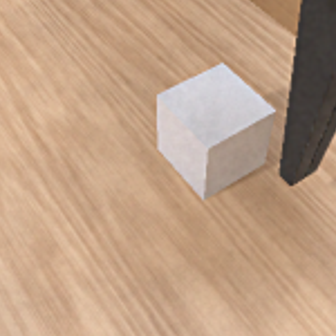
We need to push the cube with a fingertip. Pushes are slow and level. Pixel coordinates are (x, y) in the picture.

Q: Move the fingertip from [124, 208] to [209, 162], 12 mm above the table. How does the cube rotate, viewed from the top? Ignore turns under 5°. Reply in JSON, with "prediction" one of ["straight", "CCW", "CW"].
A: {"prediction": "CCW"}
